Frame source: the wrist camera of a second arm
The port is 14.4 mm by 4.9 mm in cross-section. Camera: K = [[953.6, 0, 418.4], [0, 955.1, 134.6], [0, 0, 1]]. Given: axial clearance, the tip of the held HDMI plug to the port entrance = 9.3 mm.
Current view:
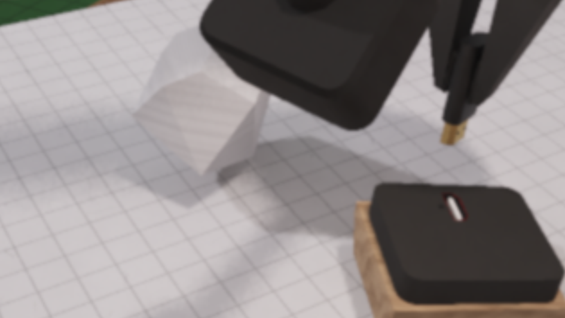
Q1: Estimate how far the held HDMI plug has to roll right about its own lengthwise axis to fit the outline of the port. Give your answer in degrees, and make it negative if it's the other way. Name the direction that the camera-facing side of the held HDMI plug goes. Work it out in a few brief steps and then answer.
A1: Across its tip, its midline runs from (447, 137) to (458, 141)
Matched to the port, that would run from (447, 139) to (458, 139)
So it's rolled about 43° left
So: 43

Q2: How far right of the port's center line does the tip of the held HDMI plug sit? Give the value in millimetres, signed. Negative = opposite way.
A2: -7.5

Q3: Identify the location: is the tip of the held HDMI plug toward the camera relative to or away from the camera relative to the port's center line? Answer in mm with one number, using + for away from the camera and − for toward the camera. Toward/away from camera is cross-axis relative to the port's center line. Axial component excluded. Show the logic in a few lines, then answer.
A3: Tip at (453, 139), port at (455, 206)
Gap along the axis ≈ 9.3 mm
Pushed straight in, it lands at (446, 160)
Its miss has a component of 41.4 px away from the camera
Scale that way ≈ 1.53 px/mm
Offset = 41.4 / 1.53 = 27.1 mm
So: 27.1

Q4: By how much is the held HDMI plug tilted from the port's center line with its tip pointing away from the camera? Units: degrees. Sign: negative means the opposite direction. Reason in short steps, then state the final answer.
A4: If it were straight, the held HDMI plug would be seen about 60° from end-on
It's seen about 67° from end-on
Its rear end leans 67 - 60 = 7° away from the camera, so its tip points toward the camera
So: -7
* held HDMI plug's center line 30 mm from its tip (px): (472, 62)
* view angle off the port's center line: 56 deg
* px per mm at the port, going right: 3.0
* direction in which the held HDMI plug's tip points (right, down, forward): [-0.21, 0.89, 0.40]
